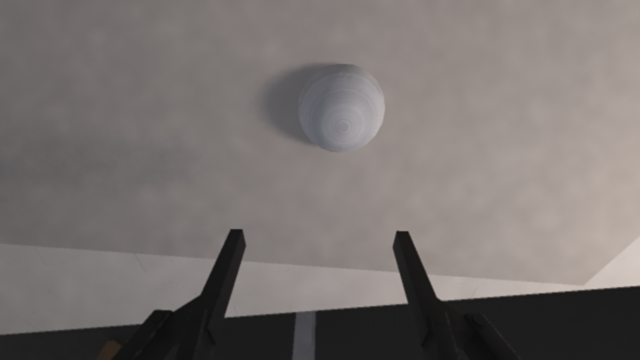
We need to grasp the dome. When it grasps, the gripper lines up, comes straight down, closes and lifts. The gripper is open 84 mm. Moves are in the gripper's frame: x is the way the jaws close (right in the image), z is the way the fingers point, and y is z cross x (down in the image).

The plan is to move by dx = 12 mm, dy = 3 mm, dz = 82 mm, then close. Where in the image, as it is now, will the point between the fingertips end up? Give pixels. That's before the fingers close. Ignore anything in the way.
(335, 166)

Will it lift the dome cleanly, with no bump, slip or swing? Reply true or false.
false

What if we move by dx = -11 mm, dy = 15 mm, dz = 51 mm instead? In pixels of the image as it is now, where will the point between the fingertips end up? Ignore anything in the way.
(305, 201)

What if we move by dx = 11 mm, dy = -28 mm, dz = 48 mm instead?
(336, 153)

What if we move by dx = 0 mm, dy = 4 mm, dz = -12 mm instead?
(319, 259)

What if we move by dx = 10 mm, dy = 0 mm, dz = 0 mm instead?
(336, 238)

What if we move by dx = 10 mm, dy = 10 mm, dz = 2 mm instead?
(335, 247)

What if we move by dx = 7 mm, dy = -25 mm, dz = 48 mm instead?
(331, 157)

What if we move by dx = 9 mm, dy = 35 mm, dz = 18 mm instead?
(332, 254)

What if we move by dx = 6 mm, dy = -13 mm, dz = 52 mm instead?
(329, 169)
